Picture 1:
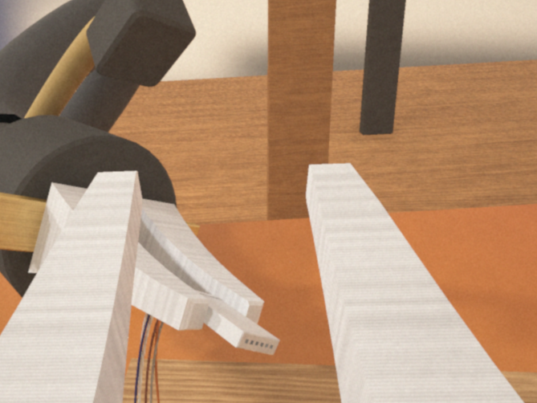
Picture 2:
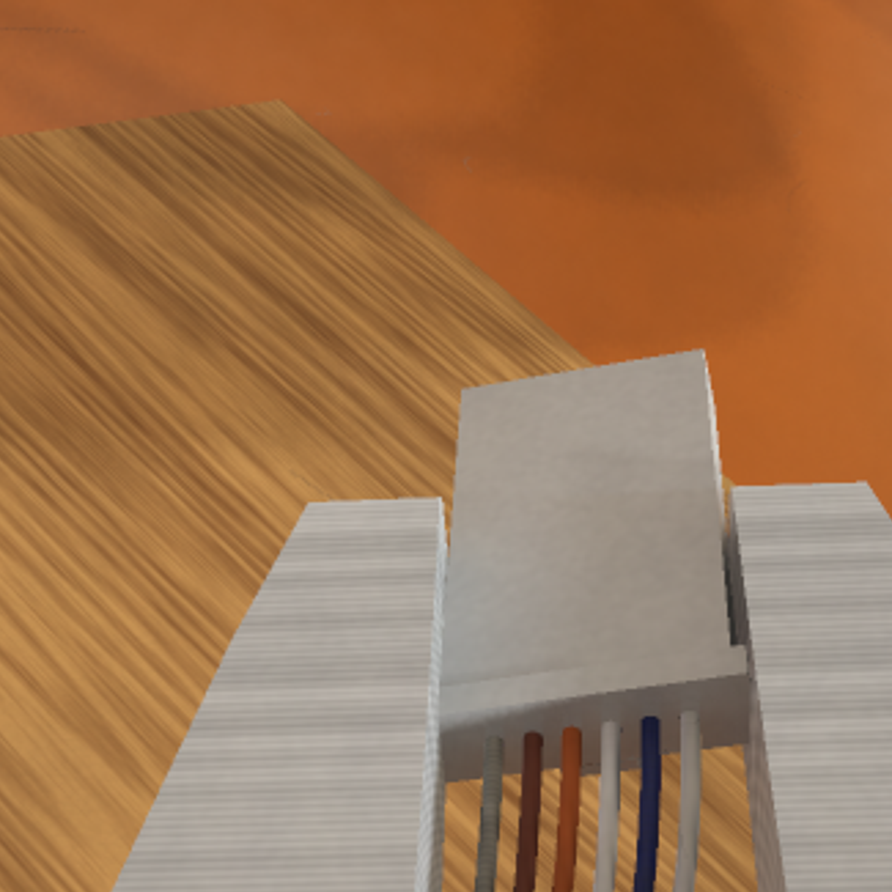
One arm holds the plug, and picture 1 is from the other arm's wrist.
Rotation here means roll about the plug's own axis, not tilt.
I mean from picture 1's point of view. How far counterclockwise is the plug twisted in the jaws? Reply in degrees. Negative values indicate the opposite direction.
-10
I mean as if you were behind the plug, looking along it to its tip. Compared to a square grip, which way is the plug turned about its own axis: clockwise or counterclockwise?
Counterclockwise
